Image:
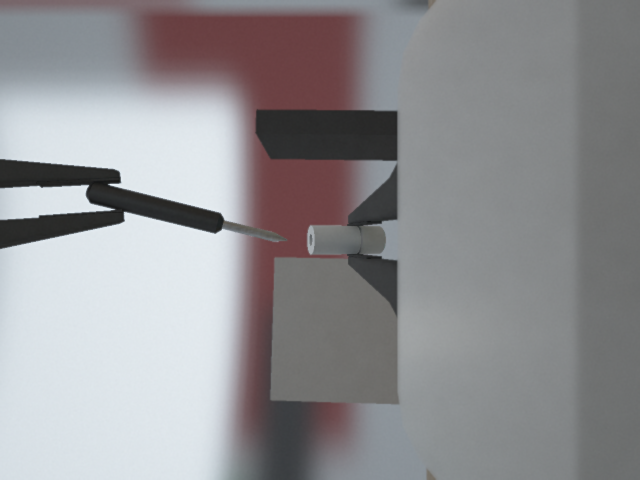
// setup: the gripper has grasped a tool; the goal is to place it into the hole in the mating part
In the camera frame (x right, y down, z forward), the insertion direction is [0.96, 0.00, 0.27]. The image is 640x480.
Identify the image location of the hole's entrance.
[310, 239]
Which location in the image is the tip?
[287, 240]
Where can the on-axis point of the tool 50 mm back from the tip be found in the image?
[160, 209]
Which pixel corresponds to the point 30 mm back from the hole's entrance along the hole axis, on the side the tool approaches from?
[234, 239]
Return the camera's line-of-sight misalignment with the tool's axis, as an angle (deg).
85°
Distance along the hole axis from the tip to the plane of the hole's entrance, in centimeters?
0.9 cm
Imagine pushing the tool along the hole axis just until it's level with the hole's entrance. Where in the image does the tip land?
[308, 240]
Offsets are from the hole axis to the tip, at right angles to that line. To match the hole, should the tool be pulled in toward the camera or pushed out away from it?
Pulled in
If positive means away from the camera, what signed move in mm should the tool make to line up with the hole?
-3 mm
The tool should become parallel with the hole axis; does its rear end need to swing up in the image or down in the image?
Down
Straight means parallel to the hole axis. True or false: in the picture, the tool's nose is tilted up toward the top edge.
False
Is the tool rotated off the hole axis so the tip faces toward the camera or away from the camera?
Toward
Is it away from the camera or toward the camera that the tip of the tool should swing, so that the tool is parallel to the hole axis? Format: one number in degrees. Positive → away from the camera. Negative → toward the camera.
+7
